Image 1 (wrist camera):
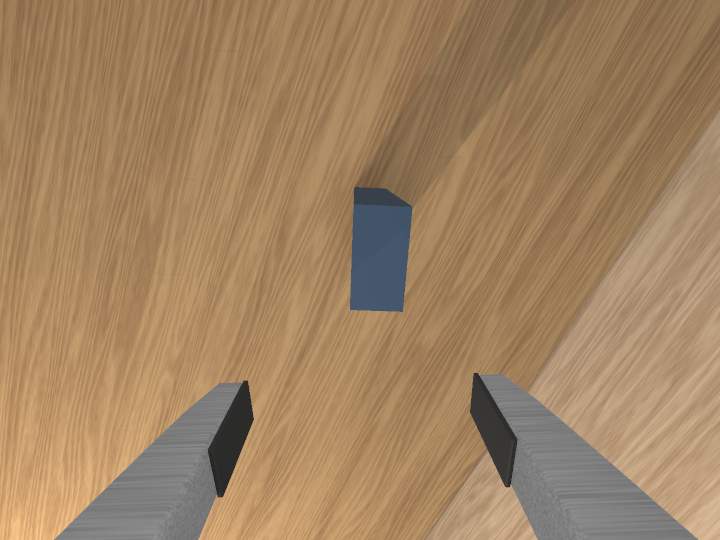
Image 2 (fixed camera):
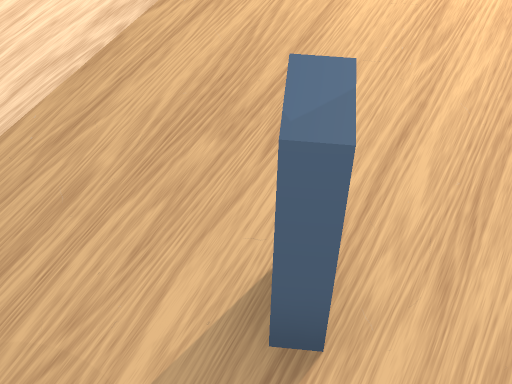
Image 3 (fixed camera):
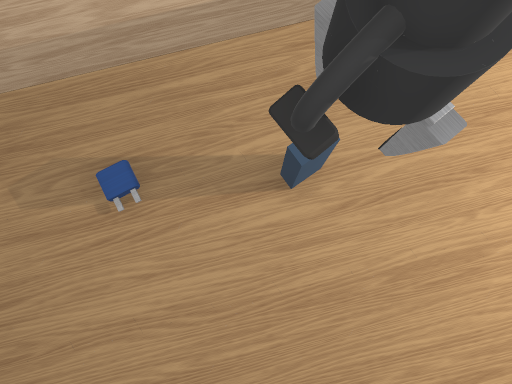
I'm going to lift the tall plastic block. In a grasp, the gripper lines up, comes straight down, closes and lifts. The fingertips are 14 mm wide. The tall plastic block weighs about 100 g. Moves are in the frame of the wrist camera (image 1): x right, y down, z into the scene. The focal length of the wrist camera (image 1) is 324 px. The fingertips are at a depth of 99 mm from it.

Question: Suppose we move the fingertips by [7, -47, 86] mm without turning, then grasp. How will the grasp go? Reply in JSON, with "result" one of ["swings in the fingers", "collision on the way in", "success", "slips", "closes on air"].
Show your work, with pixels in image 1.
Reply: Open fingertips: [313, 257] and [431, 253]
Their height above the table: 62 mm
Way in: clear.
The fingers overlap it by 52 mm from their tips.
Width at the pads: 23 mm
Once gripped, the pads press on it head-on.
Weight: about 100 g
Center of mass: [372, 233], 12 mm horizontally from the middle of where it's gripped
The pads can hold that.
Answer: {"result": "success"}
